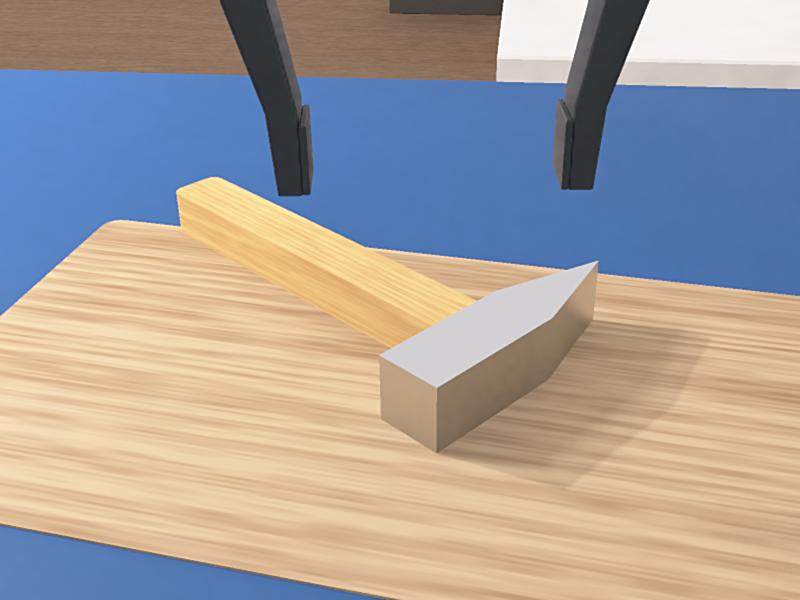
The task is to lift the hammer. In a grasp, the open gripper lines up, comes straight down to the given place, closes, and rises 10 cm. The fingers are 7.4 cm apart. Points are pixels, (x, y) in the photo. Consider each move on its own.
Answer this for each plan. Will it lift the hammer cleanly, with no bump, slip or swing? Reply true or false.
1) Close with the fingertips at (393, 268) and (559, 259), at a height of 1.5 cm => false
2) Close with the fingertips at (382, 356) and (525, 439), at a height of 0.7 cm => true
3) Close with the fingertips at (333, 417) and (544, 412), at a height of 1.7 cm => false
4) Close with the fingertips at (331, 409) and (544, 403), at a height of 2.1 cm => false
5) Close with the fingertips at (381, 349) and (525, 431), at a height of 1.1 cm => true
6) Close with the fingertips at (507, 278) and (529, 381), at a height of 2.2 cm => true
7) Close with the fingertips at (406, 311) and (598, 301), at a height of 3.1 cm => false
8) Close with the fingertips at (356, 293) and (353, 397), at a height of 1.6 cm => false
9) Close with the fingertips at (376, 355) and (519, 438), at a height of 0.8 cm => true
